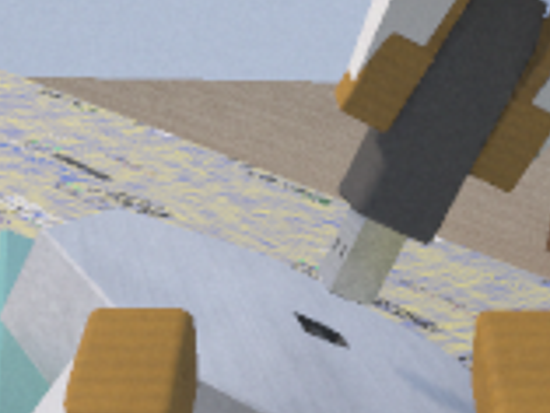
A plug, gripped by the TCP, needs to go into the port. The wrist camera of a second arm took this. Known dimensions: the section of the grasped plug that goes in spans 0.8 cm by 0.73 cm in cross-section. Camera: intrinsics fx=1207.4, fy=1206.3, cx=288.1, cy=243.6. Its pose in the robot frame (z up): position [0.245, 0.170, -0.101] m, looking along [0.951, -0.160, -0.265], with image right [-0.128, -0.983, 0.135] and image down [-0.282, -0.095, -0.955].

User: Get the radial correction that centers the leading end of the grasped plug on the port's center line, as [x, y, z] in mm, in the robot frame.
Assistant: [-0.3, 0.2, 0.1]
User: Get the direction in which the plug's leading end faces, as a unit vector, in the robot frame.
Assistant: [-0.02, 0.33, -0.94]
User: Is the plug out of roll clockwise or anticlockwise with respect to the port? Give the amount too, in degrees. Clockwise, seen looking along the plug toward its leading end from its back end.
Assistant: Can't tell exactly from this view: probably between 26° clockwise and 4° anticlockwise. A closer look or another angle would help.
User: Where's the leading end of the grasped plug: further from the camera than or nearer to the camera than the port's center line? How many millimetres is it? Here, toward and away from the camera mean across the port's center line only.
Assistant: Hard to tell from this view: somewhere between 6.0 mm nearer and 4.0 mm further. I'd look again from closer, or from another side.
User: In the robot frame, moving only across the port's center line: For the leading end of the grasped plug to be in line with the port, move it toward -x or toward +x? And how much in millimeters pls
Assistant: -x, 0.3 mm
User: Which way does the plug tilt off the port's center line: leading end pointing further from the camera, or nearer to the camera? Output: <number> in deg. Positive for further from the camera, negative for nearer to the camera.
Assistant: 0
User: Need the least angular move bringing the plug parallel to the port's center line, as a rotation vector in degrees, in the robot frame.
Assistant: [0, 0, 0]
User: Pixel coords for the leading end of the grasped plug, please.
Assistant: (343, 292)
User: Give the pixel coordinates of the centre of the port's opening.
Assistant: (322, 331)
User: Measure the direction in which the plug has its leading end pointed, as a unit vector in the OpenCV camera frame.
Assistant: [-0.45, 0.88, 0.18]
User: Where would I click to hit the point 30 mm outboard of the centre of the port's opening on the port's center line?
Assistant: (420, 146)
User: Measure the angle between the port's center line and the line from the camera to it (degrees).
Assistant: 77°
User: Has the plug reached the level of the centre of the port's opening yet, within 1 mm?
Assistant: no
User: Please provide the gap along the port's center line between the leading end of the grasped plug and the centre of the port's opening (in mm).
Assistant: 6.5 mm
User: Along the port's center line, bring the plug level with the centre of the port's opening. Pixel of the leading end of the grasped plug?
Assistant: (323, 331)
